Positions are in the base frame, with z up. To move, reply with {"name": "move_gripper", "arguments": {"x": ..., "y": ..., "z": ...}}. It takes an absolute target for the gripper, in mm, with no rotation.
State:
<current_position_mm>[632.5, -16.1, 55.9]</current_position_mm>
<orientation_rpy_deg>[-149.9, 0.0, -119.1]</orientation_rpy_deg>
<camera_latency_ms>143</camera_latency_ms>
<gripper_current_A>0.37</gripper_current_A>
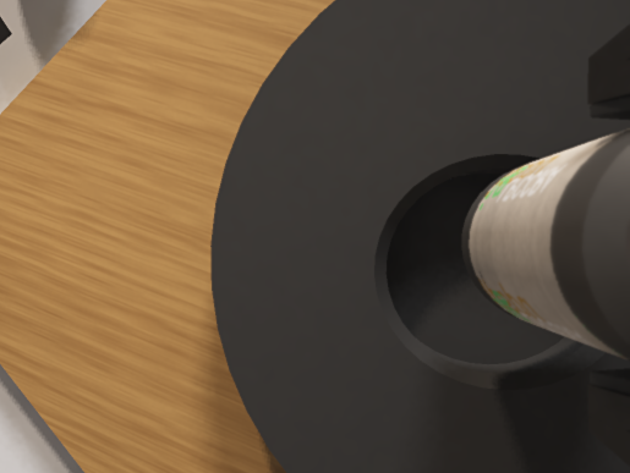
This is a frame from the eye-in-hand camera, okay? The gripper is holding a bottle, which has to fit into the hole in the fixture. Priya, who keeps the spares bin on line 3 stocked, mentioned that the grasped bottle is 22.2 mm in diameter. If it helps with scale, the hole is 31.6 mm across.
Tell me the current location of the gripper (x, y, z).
[632.5, -16.1, 55.9]
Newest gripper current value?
0.37 A
